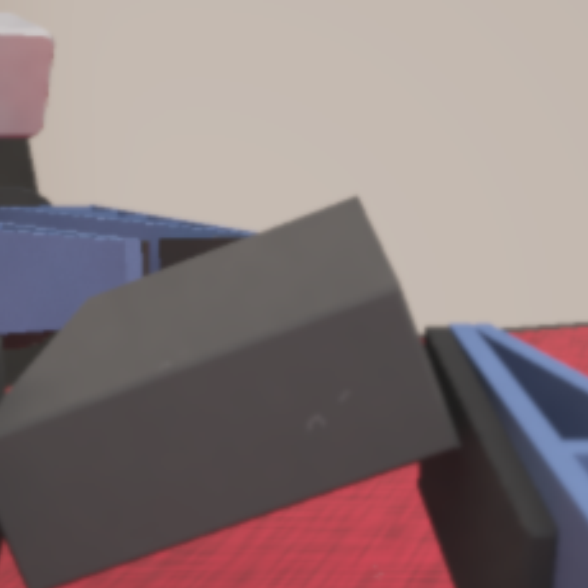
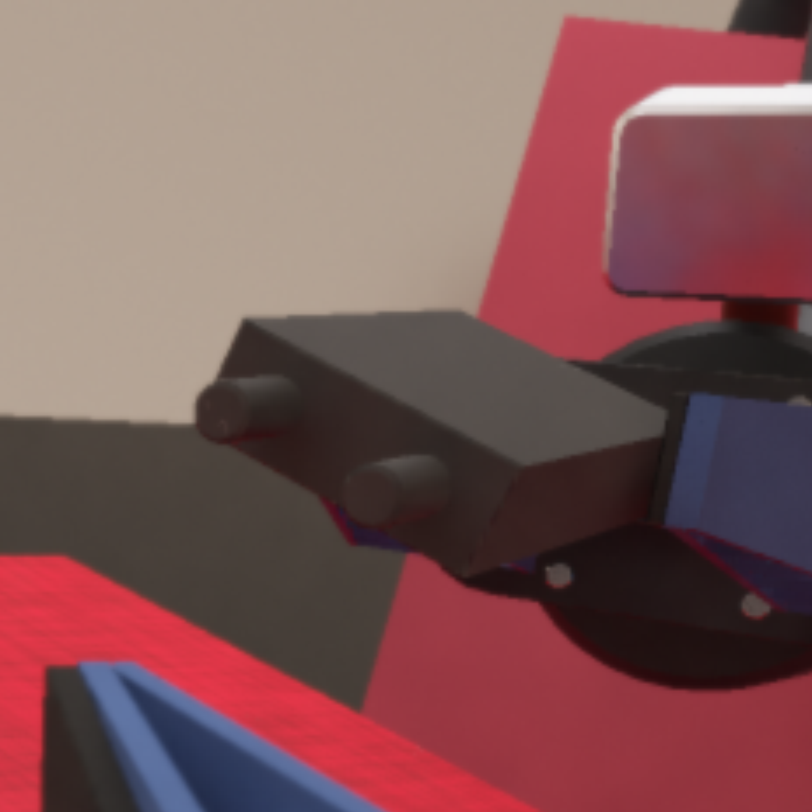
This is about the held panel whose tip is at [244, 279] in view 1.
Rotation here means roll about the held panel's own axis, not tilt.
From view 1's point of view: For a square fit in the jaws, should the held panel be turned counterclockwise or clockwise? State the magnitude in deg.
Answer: 20 deg clockwise
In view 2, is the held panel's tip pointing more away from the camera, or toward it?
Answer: toward
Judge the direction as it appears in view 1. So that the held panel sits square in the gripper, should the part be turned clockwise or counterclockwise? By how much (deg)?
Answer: 20 deg clockwise
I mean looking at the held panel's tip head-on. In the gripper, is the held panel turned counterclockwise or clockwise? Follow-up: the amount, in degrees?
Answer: 20 deg clockwise
